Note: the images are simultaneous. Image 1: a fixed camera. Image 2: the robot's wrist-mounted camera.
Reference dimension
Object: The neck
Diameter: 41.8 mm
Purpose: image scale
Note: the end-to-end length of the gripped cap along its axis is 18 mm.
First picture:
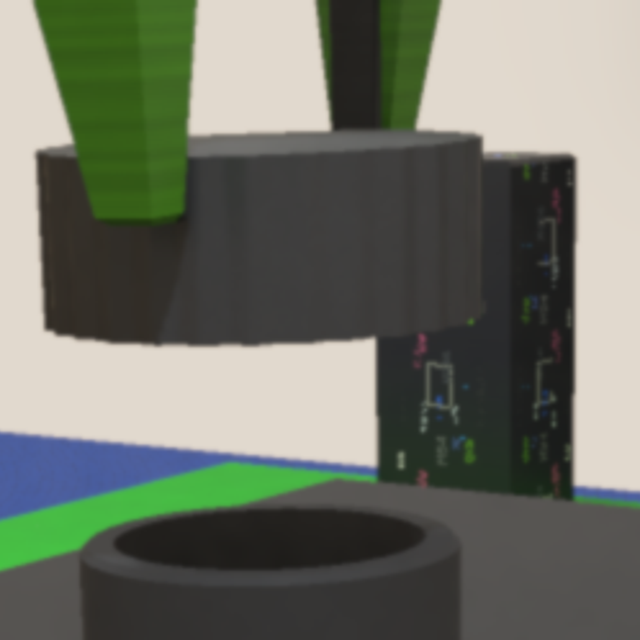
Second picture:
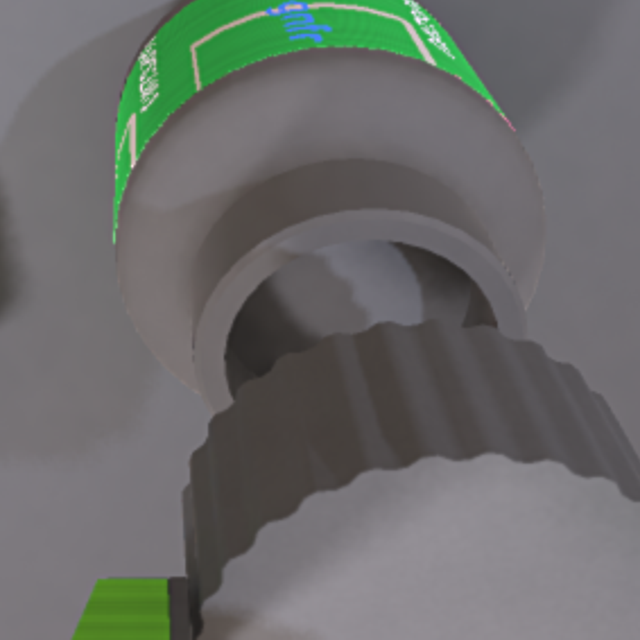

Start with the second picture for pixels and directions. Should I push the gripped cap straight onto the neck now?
Yes. It's lined up and straight, so slide it straight on.
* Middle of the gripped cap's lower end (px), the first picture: [262, 318]
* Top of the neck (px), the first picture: [269, 537]
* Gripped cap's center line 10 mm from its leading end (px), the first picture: [260, 223]
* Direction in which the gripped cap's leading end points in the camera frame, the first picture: [0.04, 0.96, 0.28]
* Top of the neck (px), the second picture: [361, 357]
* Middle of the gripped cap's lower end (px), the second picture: [403, 503]
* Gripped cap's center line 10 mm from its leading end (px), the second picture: [427, 581]
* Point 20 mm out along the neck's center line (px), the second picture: [397, 476]
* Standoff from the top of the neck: 23.7 mm
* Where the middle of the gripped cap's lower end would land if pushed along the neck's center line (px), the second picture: [360, 358]
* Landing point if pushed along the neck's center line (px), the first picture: [268, 537]
